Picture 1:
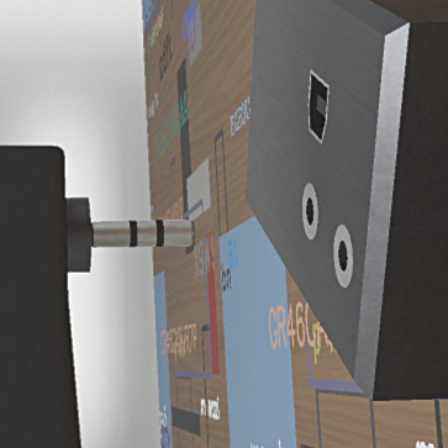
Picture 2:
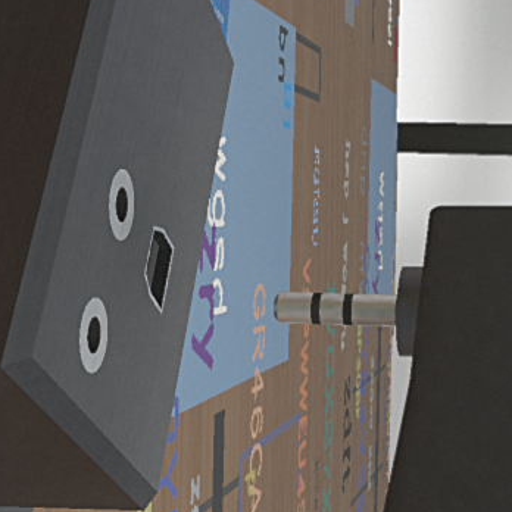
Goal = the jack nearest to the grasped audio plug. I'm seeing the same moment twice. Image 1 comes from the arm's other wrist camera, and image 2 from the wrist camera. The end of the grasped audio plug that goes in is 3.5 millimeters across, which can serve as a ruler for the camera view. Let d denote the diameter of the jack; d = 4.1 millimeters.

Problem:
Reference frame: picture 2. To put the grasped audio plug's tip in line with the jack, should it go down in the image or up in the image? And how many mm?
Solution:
down, 4 mm
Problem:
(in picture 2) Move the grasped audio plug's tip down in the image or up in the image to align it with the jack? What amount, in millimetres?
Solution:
down, 4 mm
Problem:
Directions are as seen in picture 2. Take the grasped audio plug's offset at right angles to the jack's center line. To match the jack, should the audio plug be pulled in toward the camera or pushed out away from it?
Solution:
Pulled in
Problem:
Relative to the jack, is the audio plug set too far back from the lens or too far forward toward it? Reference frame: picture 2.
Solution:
Too far back from the lens, 4 mm.
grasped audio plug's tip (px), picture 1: (193, 232)
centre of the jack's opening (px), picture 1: (343, 255)
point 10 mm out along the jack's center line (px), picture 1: (267, 257)
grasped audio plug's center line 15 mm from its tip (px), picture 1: (81, 234)
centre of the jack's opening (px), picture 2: (93, 335)
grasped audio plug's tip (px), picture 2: (275, 307)
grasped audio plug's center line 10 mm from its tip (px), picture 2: (365, 309)
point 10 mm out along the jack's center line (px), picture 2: (185, 337)
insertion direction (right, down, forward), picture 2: [-1.00, -0.03, 0.02]
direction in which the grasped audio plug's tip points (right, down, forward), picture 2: [-1.00, -0.03, 0.01]
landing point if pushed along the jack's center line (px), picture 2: (107, 302)
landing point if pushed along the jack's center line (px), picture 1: (333, 229)
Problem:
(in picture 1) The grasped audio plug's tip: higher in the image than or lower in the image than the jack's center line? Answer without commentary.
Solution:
higher
